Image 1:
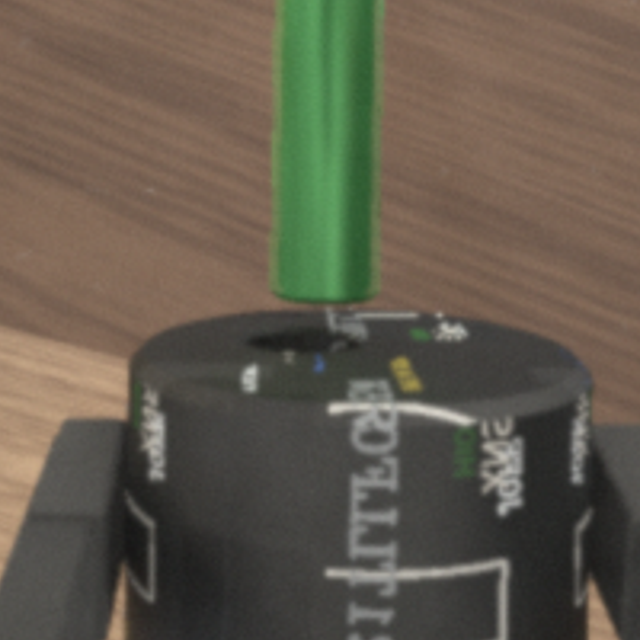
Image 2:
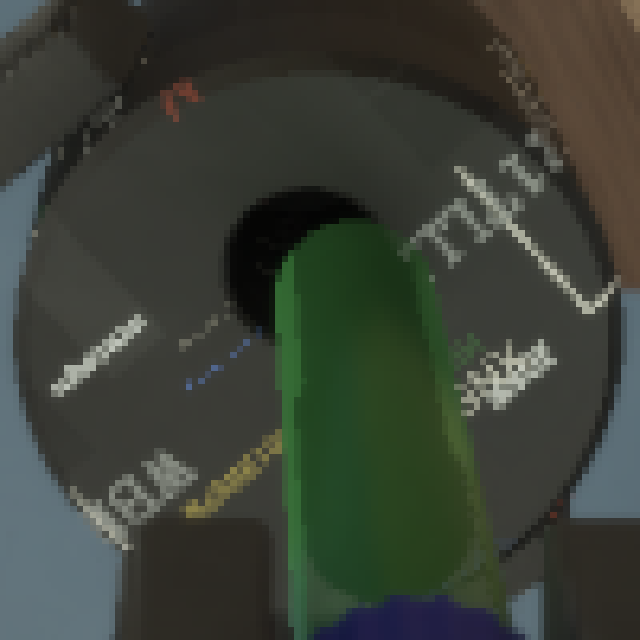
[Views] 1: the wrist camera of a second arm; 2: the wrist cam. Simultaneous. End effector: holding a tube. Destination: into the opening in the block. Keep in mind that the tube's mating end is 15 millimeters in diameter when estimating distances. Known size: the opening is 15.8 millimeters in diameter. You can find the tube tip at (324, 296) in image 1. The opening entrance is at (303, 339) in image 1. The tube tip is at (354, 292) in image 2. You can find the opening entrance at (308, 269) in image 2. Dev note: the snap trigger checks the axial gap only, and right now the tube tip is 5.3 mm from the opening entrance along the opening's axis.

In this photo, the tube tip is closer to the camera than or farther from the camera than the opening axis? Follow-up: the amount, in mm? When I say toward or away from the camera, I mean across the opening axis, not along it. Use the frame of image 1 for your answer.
Farther, 3.1 mm
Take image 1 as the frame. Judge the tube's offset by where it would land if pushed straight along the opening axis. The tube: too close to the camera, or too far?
Too far
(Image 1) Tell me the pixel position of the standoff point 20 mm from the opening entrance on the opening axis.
(305, 192)
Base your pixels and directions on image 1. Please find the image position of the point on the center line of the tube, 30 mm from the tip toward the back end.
(327, 80)
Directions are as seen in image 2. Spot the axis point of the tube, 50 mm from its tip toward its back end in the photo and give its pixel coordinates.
(390, 548)
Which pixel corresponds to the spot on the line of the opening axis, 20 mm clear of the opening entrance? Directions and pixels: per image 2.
(316, 352)
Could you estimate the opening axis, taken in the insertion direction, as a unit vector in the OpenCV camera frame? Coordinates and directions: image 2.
[0.01, -0.23, 0.97]
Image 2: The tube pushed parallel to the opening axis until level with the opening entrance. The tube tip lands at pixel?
(351, 271)
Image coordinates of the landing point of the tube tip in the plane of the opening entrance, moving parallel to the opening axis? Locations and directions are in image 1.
(323, 335)
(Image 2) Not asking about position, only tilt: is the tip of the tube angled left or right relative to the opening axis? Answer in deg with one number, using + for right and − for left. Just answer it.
0
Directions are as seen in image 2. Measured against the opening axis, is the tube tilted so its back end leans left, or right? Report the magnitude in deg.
0°
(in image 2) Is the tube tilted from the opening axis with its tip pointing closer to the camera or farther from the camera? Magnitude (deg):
0°
